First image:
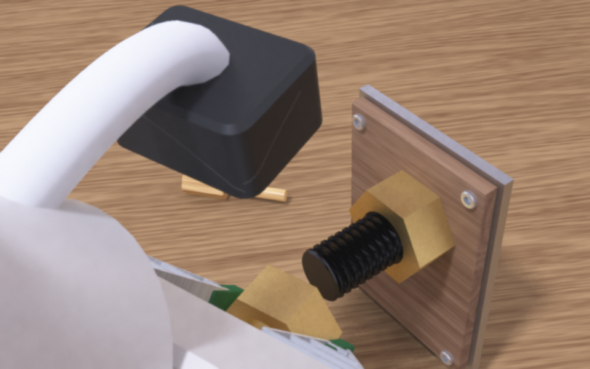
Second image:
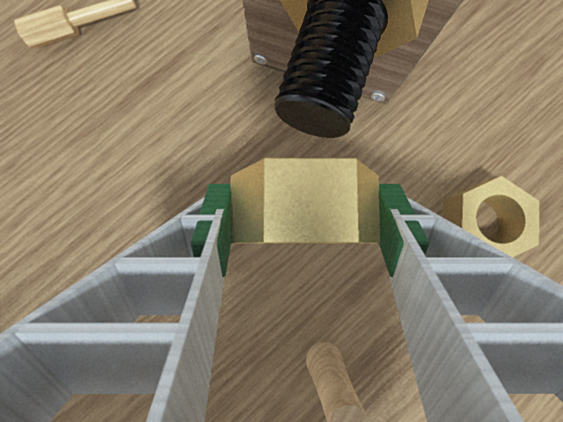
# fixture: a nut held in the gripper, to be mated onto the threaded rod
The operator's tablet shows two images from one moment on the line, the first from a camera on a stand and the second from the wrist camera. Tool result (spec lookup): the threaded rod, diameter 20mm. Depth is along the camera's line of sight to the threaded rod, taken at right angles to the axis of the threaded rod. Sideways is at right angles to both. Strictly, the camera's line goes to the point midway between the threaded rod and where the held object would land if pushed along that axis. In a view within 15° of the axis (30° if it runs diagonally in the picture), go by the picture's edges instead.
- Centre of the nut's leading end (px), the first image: (295, 307)
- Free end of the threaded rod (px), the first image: (318, 277)
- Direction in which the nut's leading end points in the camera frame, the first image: [0.56, -0.57, 0.60]
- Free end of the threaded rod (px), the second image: (310, 120)
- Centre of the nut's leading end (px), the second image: (304, 174)
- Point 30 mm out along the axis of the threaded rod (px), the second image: (270, 238)
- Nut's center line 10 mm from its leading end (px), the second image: (305, 214)
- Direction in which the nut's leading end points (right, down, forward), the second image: [0.00, -0.99, 0.11]
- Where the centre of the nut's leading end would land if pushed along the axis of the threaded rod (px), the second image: (319, 130)
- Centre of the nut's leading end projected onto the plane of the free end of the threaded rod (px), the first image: (323, 290)
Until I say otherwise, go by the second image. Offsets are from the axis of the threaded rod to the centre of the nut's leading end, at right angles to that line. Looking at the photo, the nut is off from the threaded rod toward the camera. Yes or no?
No
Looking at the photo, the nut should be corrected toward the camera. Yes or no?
Yes
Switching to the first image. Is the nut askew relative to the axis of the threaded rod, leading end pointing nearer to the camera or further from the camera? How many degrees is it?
11 deg further
